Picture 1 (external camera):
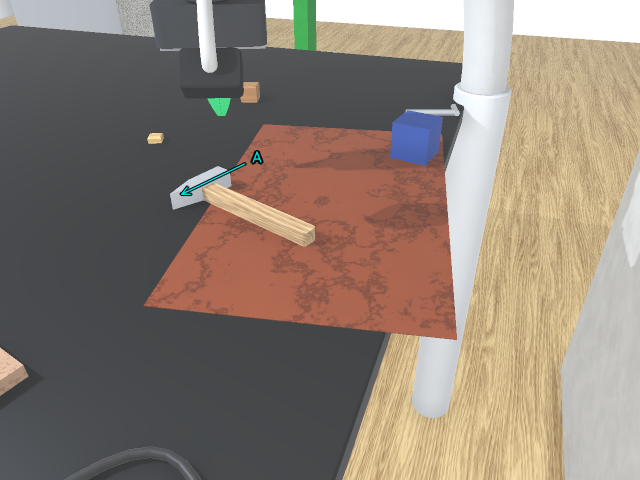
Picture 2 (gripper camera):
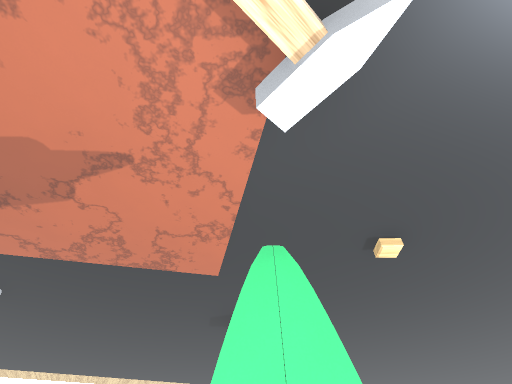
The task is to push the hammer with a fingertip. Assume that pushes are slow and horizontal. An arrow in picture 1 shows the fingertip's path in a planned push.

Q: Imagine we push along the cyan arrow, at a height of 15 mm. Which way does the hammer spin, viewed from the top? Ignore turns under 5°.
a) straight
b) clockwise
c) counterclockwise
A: c
